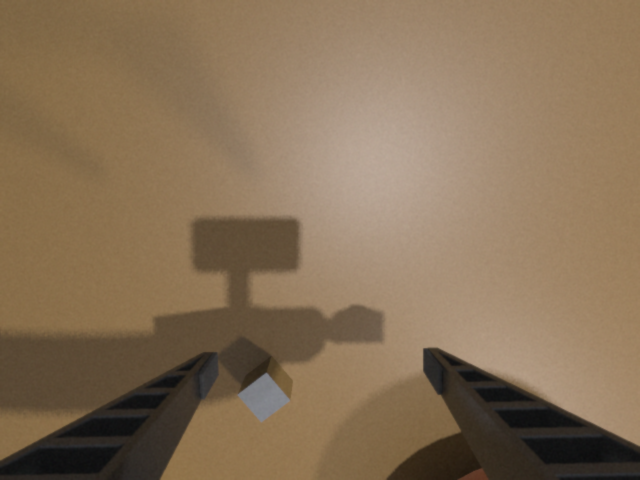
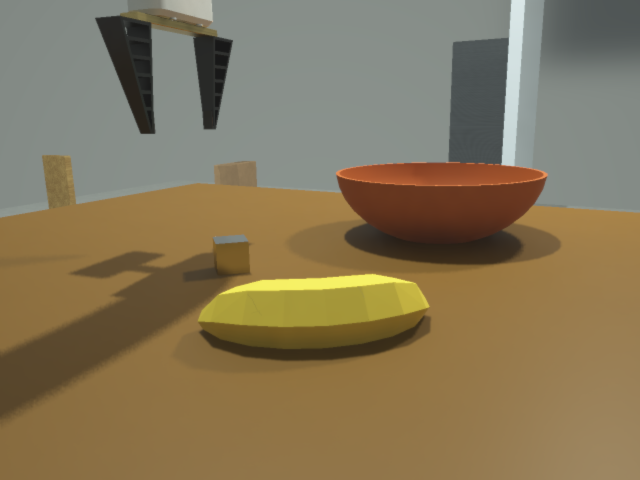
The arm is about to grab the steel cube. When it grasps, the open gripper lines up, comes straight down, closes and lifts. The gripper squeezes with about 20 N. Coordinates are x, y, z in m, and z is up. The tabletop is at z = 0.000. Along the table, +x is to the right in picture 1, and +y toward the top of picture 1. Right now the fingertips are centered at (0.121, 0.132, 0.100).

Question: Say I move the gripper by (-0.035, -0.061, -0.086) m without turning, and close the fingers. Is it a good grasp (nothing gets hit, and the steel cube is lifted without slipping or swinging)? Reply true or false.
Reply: true

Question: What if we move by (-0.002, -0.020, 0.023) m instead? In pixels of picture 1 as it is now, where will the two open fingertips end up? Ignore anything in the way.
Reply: (191, 457) and (435, 452)

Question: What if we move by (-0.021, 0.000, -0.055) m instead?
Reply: (208, 315) and (352, 312)

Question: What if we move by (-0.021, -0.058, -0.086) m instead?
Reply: (227, 385) and (347, 382)

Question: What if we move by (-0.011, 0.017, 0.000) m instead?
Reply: (187, 320) and (394, 316)

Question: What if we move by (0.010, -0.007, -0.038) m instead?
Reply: (262, 341) and (419, 338)

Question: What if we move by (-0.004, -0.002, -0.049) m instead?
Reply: (237, 322) and (386, 319)

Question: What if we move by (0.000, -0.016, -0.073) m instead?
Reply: (254, 330) and (384, 328)

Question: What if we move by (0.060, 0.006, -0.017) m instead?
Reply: (368, 330) and (548, 326)
